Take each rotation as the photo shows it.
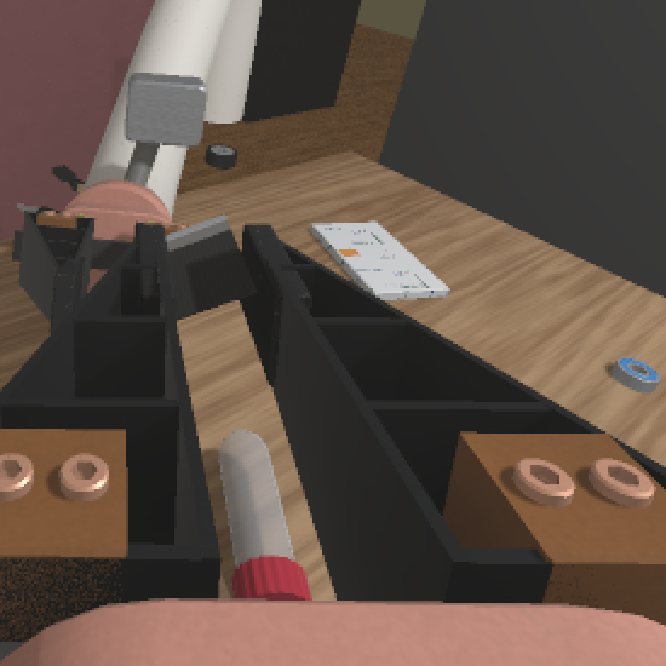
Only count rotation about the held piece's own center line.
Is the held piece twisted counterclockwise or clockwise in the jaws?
counterclockwise
